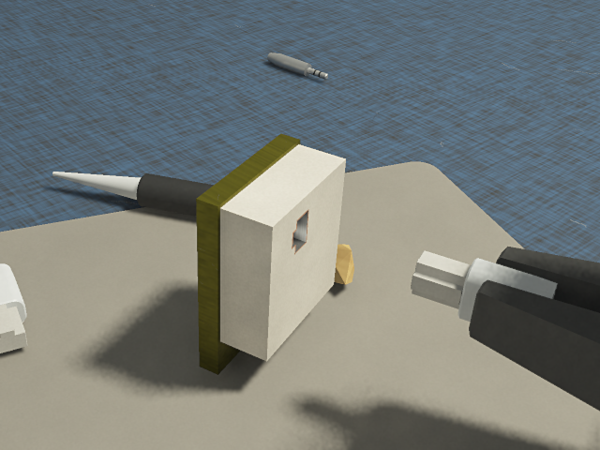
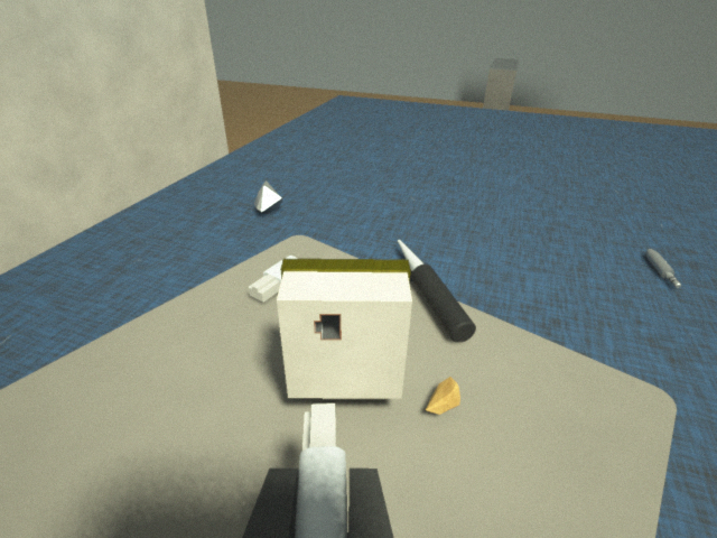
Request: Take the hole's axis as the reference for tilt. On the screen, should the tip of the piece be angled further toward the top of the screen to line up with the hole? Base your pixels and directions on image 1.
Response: Yes

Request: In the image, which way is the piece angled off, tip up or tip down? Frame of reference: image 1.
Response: Tip down

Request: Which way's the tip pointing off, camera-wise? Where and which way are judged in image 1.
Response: Toward the camera.
